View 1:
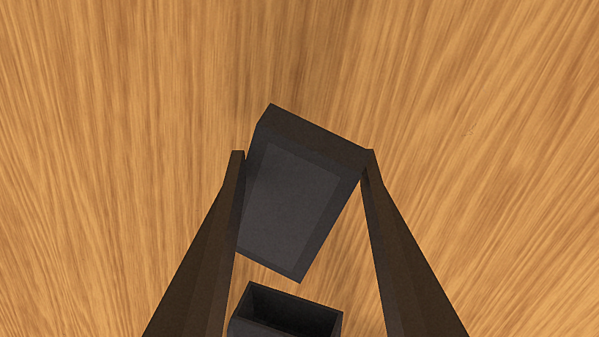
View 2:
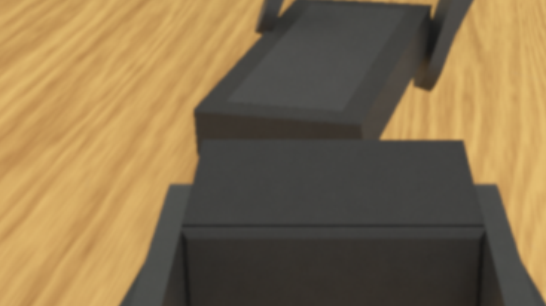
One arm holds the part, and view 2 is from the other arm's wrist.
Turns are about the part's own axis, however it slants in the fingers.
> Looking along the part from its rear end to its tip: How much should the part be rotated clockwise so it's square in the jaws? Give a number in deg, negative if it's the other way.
-22.5

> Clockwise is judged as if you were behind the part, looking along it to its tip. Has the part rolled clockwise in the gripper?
yes

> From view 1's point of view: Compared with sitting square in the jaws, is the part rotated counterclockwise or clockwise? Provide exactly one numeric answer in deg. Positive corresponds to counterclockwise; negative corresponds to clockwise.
-22.5

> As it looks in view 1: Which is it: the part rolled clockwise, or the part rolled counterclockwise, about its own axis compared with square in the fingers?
clockwise
